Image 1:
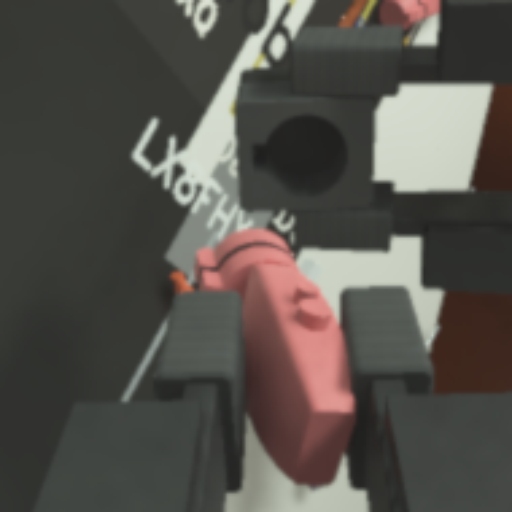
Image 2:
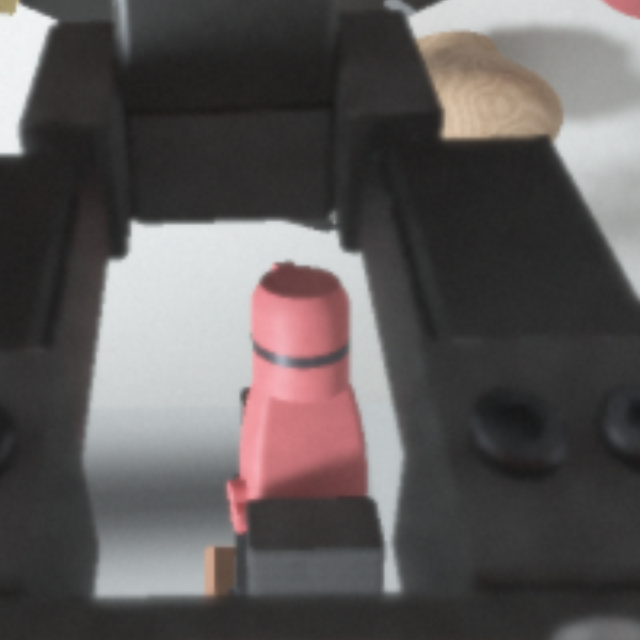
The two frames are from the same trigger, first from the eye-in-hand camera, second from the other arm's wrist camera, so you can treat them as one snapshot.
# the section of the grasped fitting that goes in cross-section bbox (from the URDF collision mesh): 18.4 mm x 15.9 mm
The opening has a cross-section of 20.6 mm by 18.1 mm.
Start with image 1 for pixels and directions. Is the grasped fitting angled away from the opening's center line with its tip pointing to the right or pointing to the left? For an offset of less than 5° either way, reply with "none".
Left
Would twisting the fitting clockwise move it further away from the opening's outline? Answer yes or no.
Yes
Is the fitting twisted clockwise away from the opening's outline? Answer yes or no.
Yes
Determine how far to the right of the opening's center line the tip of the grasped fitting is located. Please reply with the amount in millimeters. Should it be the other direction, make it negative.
-11.6
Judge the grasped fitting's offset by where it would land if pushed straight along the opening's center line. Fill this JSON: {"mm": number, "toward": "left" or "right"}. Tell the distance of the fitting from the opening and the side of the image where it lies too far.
{"mm": 11.6, "toward": "left"}
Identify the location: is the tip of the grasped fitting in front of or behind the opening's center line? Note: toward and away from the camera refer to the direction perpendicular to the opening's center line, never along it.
Behind
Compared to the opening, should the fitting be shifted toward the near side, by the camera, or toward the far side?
Toward the near side, 10.8 mm.
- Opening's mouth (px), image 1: (305, 157)
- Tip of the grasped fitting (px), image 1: (247, 261)
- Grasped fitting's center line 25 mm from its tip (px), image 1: (274, 326)
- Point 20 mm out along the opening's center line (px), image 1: (308, 191)
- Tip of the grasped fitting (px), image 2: (299, 281)
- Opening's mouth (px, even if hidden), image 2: (230, 165)
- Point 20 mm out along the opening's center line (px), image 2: (235, 286)
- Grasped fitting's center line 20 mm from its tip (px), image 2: (301, 394)
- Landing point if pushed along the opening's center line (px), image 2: (299, 123)
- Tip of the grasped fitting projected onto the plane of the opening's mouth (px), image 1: (252, 204)
